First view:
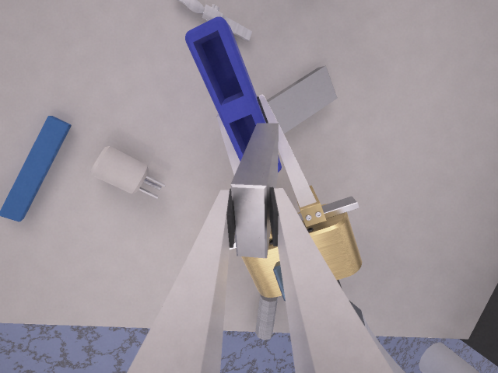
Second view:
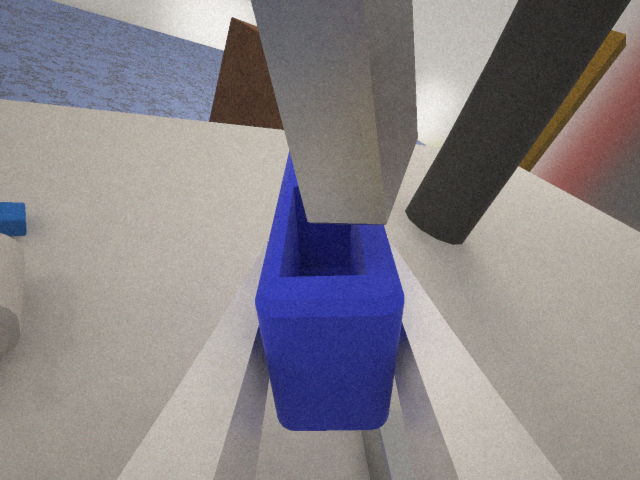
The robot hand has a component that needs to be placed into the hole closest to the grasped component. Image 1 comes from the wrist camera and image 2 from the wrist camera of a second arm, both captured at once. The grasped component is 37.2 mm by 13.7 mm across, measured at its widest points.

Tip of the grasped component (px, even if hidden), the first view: x=267, y=150
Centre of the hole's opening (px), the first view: x=251, y=145
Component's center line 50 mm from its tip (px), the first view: x=258, y=187
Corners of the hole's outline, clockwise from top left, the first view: x=228, y=123, x=251, y=114, x=271, y=165, x=250, y=173
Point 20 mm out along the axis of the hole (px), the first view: x=251, y=154
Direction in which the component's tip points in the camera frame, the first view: [0.15, -0.50, 0.85]
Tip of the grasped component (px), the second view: x=372, y=177
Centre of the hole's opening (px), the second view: x=322, y=221
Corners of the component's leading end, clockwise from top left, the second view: x=365, y=146, x=414, y=143, x=383, y=225, x=314, y=223
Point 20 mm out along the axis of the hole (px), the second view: x=319, y=137
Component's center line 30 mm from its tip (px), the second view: x=350, y=3
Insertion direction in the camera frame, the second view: [0.04, 0.83, 0.56]
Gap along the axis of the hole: 12.5 mm
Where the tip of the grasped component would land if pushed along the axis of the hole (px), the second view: x=369, y=228
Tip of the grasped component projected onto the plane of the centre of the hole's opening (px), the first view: x=266, y=144
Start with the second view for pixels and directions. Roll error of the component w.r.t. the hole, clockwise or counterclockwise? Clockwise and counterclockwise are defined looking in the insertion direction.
Clockwise
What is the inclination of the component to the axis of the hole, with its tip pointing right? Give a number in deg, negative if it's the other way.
9
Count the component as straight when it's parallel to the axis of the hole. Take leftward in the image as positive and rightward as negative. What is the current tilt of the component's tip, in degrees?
-9°
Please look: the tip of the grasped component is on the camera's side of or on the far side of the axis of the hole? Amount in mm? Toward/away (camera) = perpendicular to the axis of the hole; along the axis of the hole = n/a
Camera's side, 3.1 mm
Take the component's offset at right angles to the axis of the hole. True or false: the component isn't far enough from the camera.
True
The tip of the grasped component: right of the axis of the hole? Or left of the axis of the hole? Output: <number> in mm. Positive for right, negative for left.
10.8
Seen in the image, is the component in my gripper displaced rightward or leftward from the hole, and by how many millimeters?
Rightward, 10.8 mm
